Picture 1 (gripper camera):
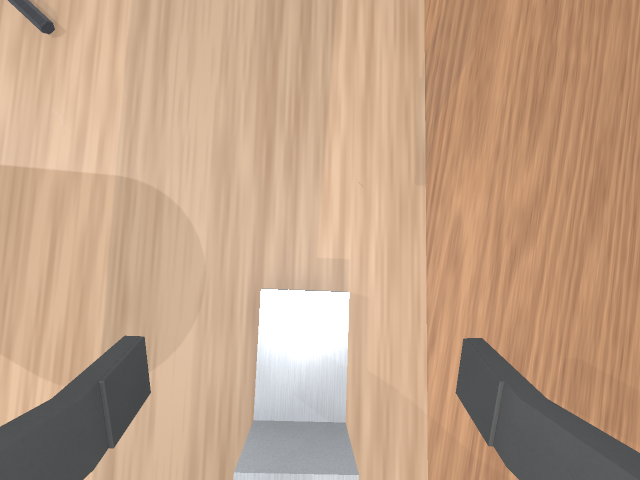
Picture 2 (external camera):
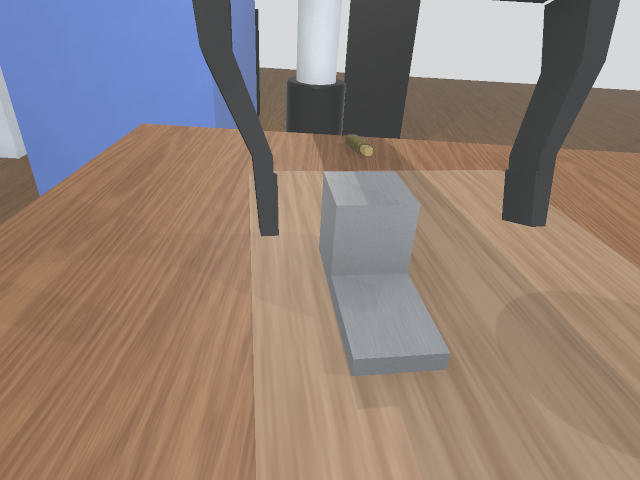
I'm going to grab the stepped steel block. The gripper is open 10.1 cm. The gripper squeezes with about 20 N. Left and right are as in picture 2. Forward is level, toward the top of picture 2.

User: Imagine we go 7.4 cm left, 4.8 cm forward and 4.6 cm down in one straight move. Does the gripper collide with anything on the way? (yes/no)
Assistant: yes
